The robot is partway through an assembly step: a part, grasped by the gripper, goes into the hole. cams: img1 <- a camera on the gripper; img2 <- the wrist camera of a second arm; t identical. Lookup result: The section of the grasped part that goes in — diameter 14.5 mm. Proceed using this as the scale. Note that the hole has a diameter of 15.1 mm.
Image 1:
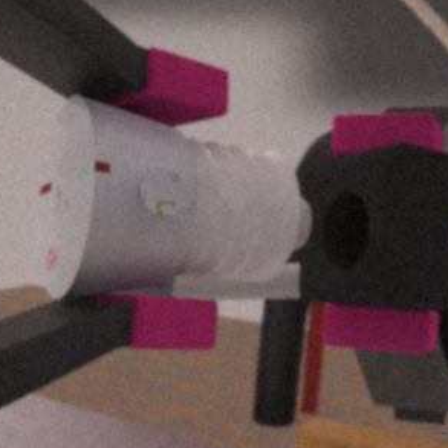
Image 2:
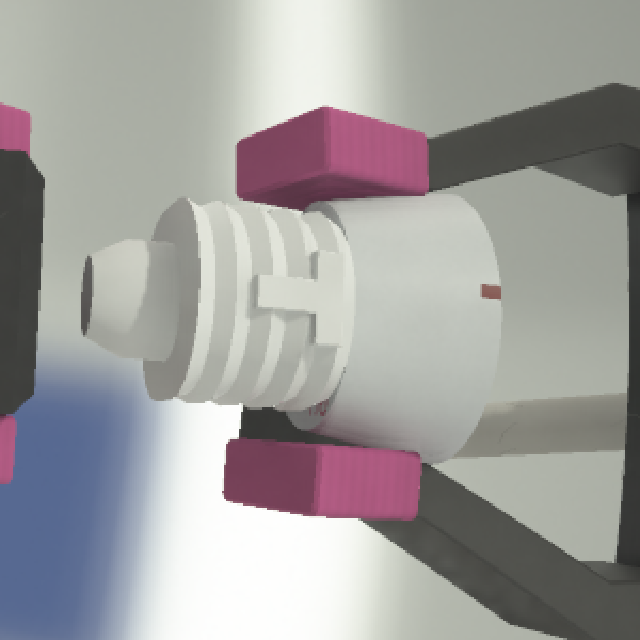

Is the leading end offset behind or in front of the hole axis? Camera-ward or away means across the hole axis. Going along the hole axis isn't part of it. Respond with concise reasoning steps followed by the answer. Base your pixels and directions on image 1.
Image 1: leading end at [297, 223], hole at [345, 230]
Image 2: leading end at [86, 295], hole at [28, 306]
Let g be the gap along the axis, d the offset away from image 1's camera, and s the offset downward in image 1
s ≈ -0.1 mm
In image 1 it looks 9.5 mm out along the axis: 0.8 g + 0.6 d = 9.5
In image 2 it looks 7.0 mm out along the axis: 1.0 g + 0.08 d + 0.02 s = 7.0
Solving: g = 6.4 mm, d = 7.3 mm
So: Behind
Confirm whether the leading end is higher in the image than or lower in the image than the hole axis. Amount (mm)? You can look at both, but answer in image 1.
Higher, 0.1 mm
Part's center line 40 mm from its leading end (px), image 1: [103, 200]
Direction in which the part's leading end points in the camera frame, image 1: [0.96, 0.06, 0.28]
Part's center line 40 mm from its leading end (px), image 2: [387, 323]
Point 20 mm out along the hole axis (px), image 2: [180, 318]
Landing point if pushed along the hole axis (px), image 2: [33, 291]
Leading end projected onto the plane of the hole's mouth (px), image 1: [323, 227]
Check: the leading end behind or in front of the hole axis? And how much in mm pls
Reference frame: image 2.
In front, 6.9 mm
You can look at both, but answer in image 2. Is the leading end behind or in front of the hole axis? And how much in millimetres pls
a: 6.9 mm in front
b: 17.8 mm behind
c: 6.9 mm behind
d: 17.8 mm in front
a
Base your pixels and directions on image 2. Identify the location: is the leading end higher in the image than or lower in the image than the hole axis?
Higher
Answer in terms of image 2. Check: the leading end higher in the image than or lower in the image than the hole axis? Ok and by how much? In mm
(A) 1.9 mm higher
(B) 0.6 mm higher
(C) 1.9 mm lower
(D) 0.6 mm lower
A
